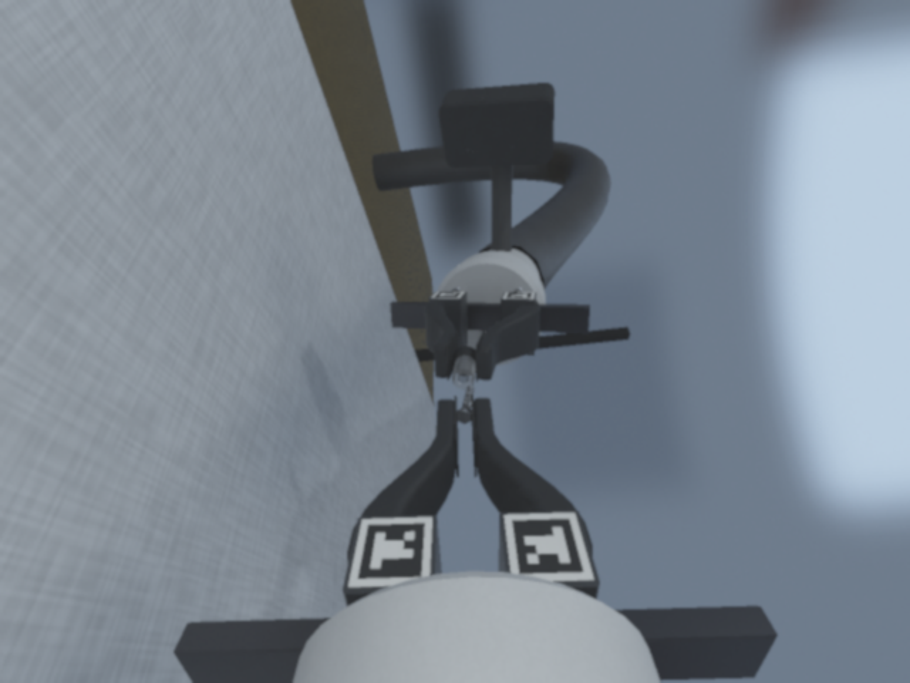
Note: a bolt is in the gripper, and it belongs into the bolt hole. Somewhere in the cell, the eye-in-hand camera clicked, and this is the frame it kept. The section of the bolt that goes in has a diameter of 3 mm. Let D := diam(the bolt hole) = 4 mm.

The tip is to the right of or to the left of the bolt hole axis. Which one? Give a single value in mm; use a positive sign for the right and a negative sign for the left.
3.0
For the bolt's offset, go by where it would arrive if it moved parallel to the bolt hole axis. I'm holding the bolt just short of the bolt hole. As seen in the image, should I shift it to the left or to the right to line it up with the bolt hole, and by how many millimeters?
To the left, 3.0 mm
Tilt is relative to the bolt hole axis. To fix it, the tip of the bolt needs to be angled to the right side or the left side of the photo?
It needs to be angled to the left side.
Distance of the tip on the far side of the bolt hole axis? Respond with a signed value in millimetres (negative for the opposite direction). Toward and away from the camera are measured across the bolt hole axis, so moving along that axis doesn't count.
-0.4
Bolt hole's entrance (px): [463, 379]
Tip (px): [470, 388]
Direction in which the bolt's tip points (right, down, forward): [0.12, -0.31, 0.94]
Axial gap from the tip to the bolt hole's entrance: 8.8 mm
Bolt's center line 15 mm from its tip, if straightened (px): [468, 407]
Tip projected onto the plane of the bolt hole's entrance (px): [471, 379]
